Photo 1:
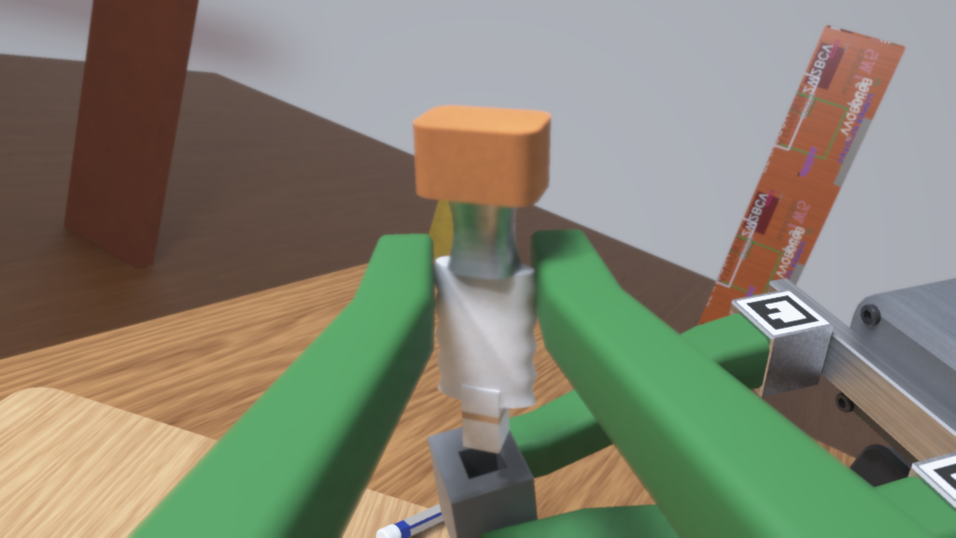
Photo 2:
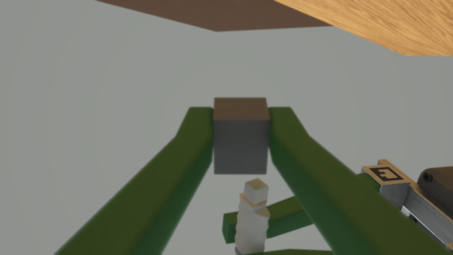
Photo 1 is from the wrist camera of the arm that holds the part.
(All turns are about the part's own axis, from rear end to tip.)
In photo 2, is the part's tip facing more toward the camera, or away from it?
Toward

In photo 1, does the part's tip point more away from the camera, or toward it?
Away

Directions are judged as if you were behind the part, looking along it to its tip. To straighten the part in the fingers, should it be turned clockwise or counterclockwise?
Counterclockwise
